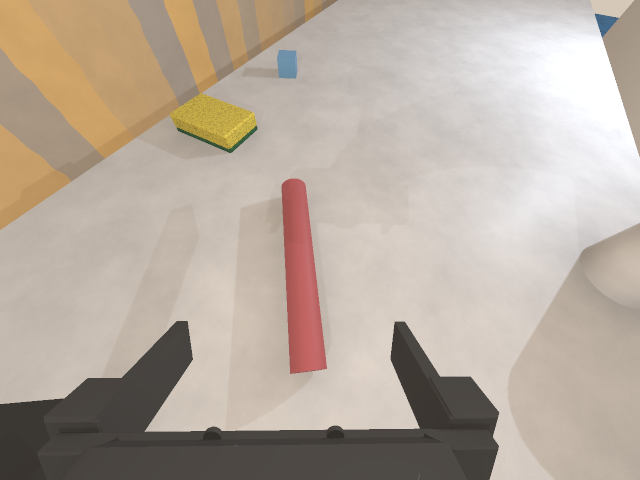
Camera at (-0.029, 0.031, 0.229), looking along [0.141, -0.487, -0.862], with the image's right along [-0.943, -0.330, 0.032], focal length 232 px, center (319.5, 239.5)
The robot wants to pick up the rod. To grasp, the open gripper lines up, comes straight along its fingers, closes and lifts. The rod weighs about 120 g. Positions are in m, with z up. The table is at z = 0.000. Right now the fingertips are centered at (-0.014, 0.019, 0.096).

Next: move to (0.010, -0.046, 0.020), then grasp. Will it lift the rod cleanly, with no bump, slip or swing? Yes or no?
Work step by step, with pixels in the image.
Open fingertips: (245, 271) and (355, 272)
Their height above the table: 0.020 m
Way in: clear.
The fingers overlap it by 0.025 m from their tips.
Width at the pads: 0.030 m
Once gripped, the pads press on it about 10° from head-on.
Weight: about 120 g
Center of mass: (299, 259)
The pads can hold that.
Answer: Yes

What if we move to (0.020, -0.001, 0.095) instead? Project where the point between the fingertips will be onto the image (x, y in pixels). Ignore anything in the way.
(252, 283)

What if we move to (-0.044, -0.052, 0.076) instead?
(369, 259)

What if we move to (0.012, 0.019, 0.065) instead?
(259, 331)

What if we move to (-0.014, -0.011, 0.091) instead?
(312, 290)

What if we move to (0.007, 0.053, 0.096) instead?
(223, 397)

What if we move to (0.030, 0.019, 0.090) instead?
(222, 313)

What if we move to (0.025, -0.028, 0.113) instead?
(259, 228)

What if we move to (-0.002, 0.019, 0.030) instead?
(284, 345)
